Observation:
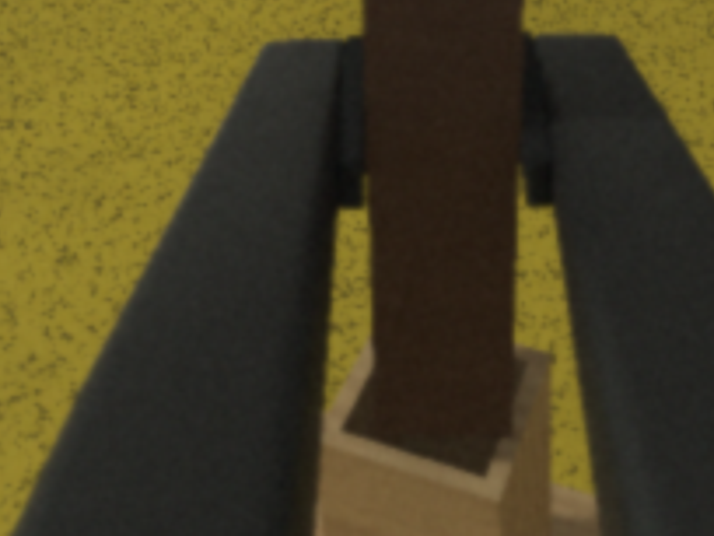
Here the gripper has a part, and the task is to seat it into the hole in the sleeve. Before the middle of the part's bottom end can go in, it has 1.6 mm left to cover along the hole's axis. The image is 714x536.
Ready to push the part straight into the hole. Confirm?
Not yet. Twist the part 20° clockwise, as seen from its top. Then guide it straight in.

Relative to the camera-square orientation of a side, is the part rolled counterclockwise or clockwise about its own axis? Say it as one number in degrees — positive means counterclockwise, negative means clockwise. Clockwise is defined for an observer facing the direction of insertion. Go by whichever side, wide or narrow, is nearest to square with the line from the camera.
+1
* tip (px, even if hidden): (441, 384)
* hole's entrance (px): (436, 395)
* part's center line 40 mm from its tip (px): (441, 12)
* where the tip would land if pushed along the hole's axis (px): (442, 396)
